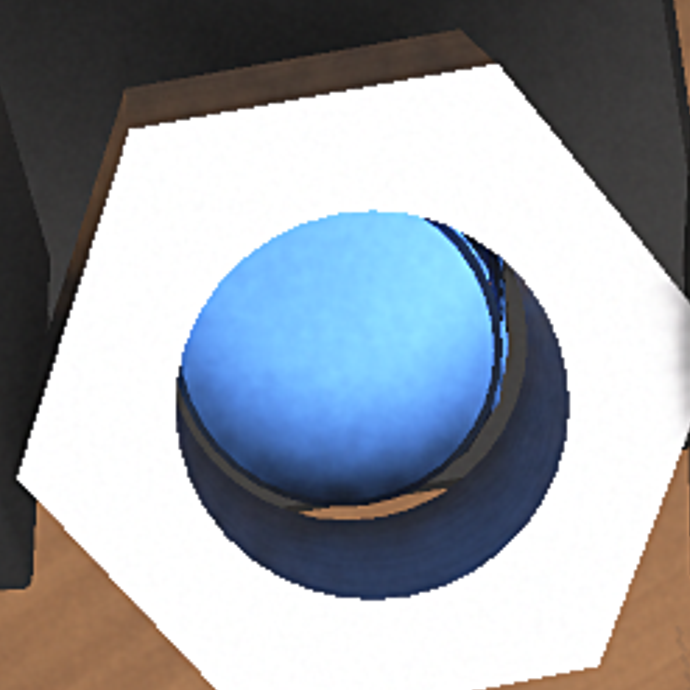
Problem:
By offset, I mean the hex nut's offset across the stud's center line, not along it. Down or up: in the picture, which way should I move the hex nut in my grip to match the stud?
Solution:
down
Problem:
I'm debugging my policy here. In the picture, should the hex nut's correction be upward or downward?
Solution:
Downward
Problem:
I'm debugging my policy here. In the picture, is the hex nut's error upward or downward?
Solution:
Upward
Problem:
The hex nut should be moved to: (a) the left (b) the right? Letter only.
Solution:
a
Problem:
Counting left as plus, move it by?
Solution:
1 mm
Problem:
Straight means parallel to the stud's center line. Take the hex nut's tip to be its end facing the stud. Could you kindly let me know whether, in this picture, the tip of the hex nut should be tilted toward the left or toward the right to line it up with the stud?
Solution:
The tip should be tilted toward the right.
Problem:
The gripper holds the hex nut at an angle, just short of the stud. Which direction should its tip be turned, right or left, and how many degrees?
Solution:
Right, 6.7 degrees
